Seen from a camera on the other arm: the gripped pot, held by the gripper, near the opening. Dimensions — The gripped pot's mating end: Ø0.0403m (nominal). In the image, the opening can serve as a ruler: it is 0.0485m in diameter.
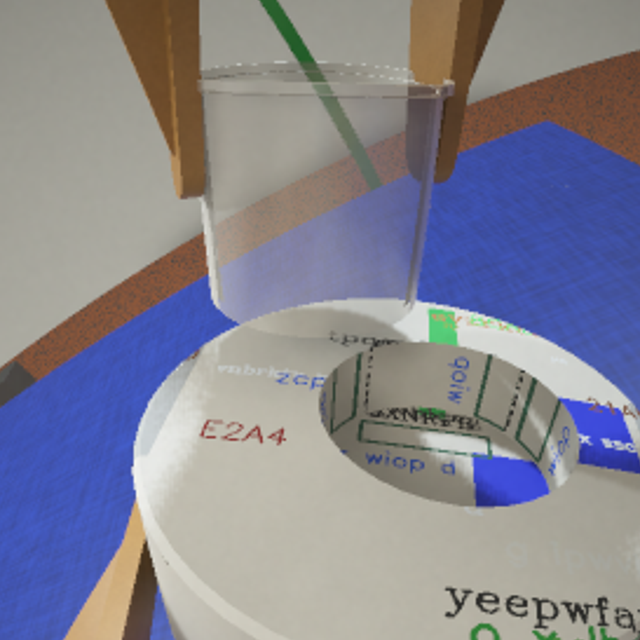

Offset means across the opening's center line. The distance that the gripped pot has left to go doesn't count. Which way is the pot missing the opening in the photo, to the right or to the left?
It's missing it to the left.
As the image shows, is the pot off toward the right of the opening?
No
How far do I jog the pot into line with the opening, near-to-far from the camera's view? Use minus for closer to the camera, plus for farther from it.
-19.9 mm
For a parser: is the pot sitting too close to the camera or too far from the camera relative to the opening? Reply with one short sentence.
It is too far from the camera.
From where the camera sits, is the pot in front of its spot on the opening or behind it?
behind
